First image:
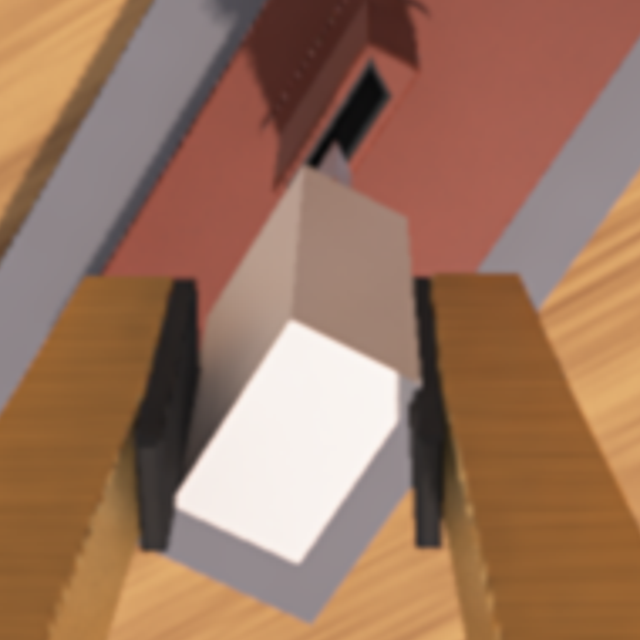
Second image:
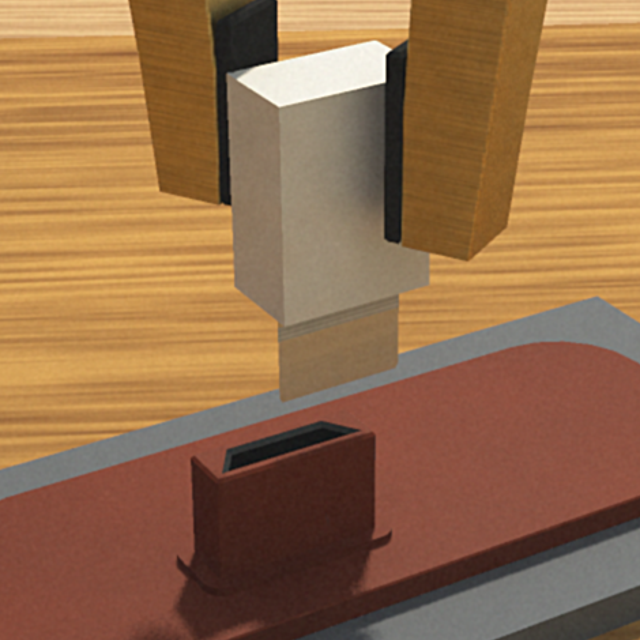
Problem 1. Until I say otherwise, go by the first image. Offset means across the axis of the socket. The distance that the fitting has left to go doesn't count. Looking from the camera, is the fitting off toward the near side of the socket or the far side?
Far side

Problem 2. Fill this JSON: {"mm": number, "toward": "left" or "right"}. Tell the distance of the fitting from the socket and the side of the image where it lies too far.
{"mm": 3, "toward": "left"}
